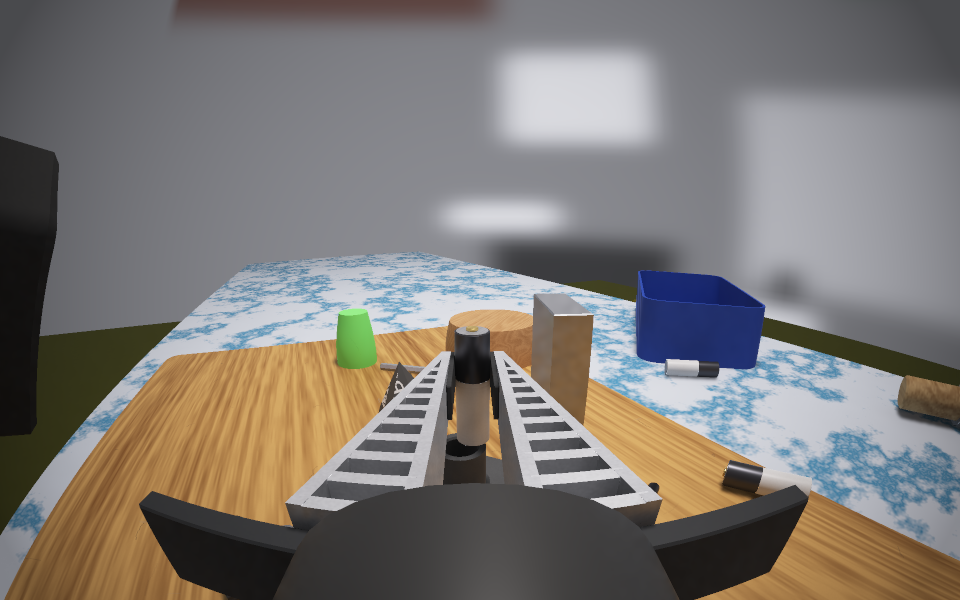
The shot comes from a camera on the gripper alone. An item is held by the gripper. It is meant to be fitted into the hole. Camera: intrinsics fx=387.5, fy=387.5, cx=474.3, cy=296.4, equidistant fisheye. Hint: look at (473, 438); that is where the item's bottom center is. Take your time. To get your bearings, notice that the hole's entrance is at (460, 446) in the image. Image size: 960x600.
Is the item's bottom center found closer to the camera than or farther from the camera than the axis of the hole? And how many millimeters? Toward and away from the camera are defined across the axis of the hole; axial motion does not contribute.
3 mm farther
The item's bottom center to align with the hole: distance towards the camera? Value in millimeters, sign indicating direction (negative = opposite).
3
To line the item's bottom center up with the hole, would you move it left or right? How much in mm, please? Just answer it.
6 mm left
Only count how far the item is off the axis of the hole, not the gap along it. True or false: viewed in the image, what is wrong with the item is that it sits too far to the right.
True
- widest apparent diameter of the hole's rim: 34 px
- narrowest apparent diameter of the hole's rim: 18 px
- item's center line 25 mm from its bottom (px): (472, 387)
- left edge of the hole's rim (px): (443, 446)
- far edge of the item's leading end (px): (472, 429)
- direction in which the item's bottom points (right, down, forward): [0.01, 0.98, 0.20]
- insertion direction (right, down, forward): [0.01, 0.98, 0.20]
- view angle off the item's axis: 58°
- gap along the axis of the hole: 2 mm
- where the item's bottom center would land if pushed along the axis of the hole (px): (473, 442)
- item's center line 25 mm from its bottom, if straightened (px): (472, 387)
